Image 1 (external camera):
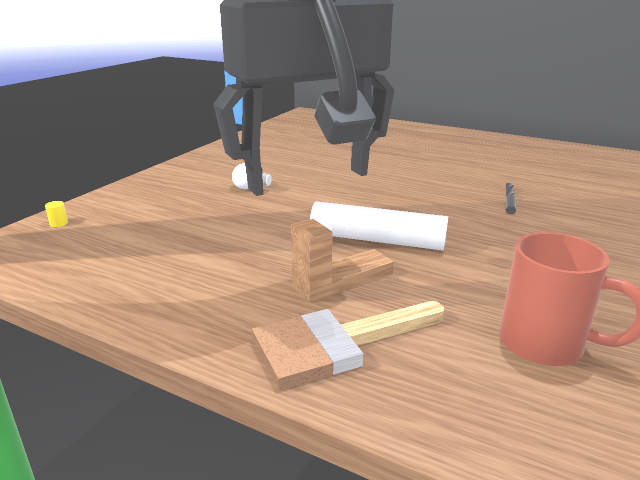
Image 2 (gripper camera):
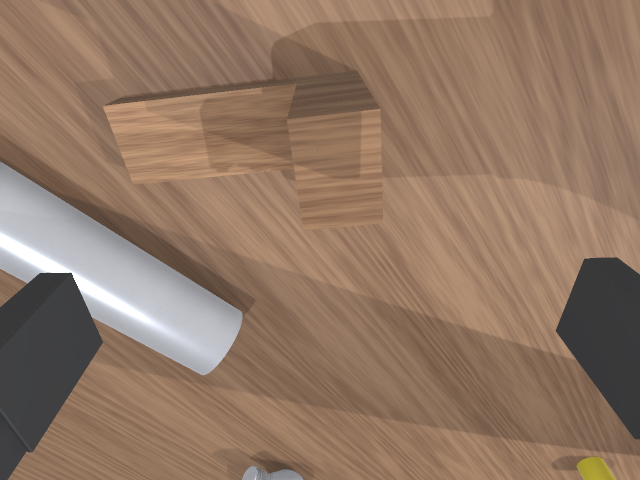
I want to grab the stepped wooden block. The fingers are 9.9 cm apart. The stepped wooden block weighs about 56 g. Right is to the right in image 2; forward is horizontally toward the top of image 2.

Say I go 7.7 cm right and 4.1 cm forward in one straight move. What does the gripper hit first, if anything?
Nothing
